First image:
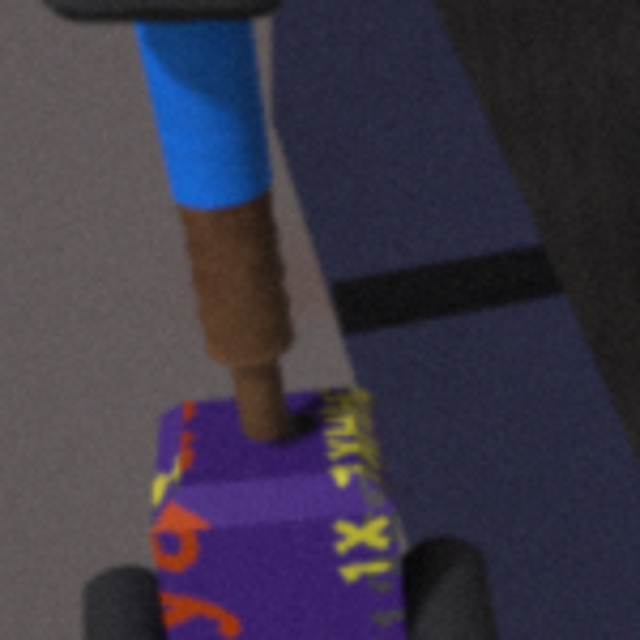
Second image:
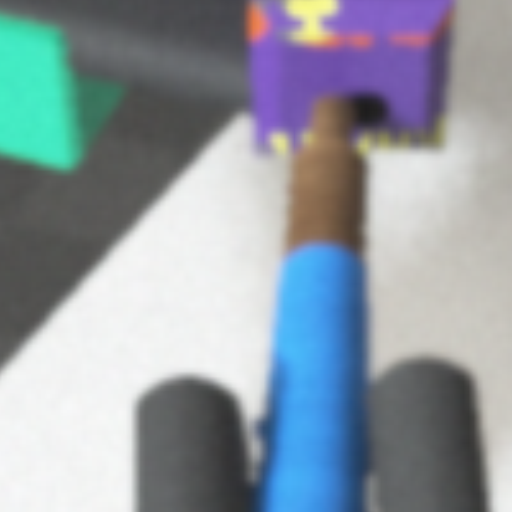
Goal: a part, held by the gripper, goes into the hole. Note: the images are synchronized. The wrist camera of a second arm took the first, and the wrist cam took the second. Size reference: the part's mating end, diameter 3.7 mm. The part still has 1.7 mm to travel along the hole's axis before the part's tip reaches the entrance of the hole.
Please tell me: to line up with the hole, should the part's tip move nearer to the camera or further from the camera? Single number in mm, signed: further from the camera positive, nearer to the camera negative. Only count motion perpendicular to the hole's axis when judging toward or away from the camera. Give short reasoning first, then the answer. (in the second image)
The second image: tip at (333, 109), hole at (365, 109)
The first image: tip at (266, 427), hole at (288, 424)
Let g be the gap along the axis, d the offset away from the second image's camera, and s the offset to the right in the second image
s ≈ -2.8 mm
In the second image it looks -0.3 mm out along the axis: 0.68 g + 0.74 d + 0.01 s = -0.3
In the first image it looks -1.7 mm across the axis (right is positive): 1.0 d - 0.06 s = -1.7
Solving: g = 1.6 mm, d = -1.9 mm
Final answer: 1.9

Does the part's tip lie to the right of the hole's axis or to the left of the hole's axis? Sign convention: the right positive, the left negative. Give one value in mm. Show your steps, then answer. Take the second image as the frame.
Tip at (333, 109), hole at (365, 109)
Gap along the axis ≈ 1.7 mm
Pushed straight in, it lands at (332, 96)
Its miss has a component of 32.5 px to the left
Scale that way ≈ 11.56 px/mm
Offset = 32.5 / 11.56 = 2.8 mm
Final answer: -2.8

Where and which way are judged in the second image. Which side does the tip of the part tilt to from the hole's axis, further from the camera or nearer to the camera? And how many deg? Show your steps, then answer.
Tip at (333, 109)
30 mm back along its center line: (319, 370)
If it were straight, that would be at (353, 385)
The difference has a component of 15.3 px nearer to the camera
At about 8.53 px/mm, that's 15.3 / 8.53 = 1.8 mm
Its back end leans asin(1.8 / 30) = 3° that way, so its tip points further from the camera
Final answer: Further, 3°

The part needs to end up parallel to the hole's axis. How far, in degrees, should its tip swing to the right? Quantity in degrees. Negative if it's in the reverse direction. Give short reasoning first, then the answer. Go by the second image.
Tip at (333, 109)
30 mm back along its center line: (319, 370)
If it were straight, that would be at (353, 385)
The difference has a component of 32.3 px to the left
At about 13.68 px/mm, that's 32.3 / 13.68 = 2.4 mm
Its back end leans asin(2.4 / 30) = 5° that way, so its tip points to the right
Final answer: -5
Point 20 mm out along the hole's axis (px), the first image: (263, 184)
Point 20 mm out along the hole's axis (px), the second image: (381, 280)
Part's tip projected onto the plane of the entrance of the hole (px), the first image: (268, 446)
